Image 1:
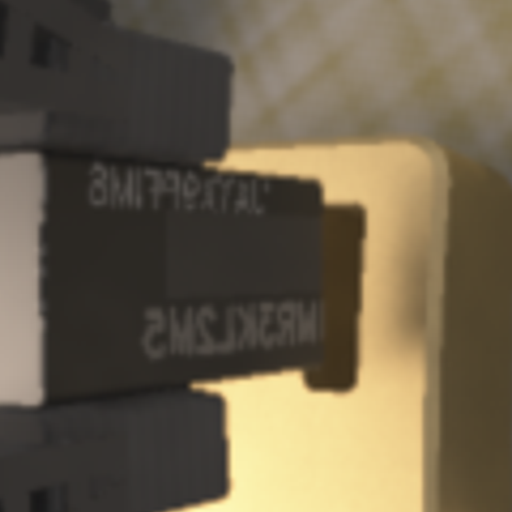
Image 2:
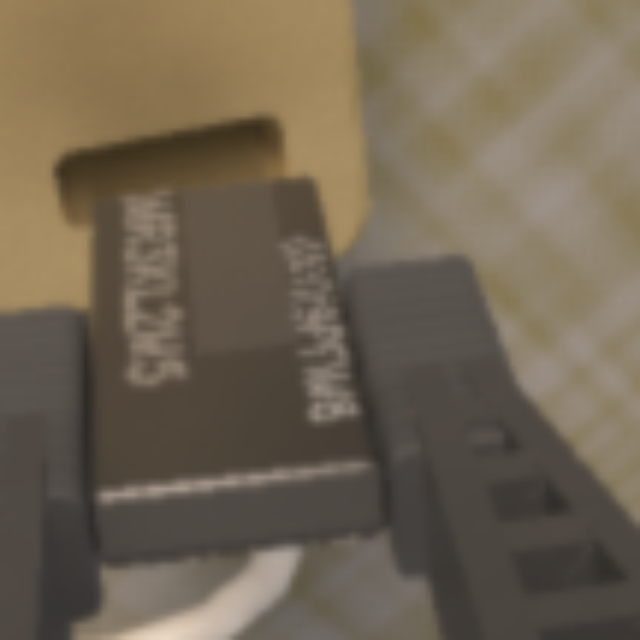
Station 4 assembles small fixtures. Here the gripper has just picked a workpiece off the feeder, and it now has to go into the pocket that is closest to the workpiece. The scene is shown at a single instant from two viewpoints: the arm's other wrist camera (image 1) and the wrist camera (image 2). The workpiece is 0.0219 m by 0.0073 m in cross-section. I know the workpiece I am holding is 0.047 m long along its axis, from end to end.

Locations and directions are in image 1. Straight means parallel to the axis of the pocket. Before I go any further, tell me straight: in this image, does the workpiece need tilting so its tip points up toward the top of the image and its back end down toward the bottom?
No
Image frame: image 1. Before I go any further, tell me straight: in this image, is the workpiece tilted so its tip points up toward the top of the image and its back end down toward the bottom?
Yes
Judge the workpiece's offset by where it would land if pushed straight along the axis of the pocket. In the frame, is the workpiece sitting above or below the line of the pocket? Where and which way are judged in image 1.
Above
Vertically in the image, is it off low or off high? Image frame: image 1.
High
